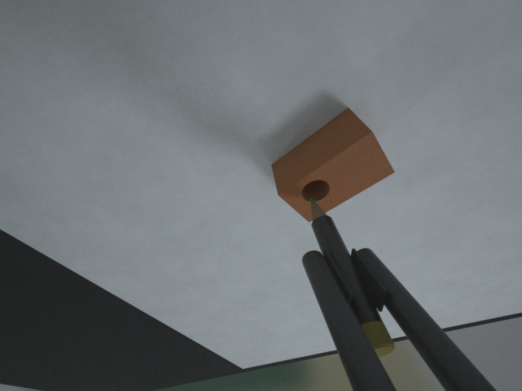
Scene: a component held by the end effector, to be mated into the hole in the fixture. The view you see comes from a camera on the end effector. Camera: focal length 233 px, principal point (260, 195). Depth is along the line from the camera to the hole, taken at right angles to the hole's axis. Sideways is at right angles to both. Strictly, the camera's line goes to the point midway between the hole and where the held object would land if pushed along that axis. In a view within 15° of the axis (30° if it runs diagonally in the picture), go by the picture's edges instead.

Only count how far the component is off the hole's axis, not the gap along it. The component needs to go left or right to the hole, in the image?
Right
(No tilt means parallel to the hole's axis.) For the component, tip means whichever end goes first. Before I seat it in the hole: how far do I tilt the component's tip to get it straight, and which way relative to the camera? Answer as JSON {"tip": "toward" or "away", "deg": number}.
{"tip": "toward", "deg": 2}
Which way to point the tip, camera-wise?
Toward the camera.
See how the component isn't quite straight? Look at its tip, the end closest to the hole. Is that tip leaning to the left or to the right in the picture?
Left
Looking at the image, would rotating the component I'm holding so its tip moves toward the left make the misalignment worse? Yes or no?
Yes
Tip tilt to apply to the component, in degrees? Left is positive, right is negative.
-2°
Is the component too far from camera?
Yes
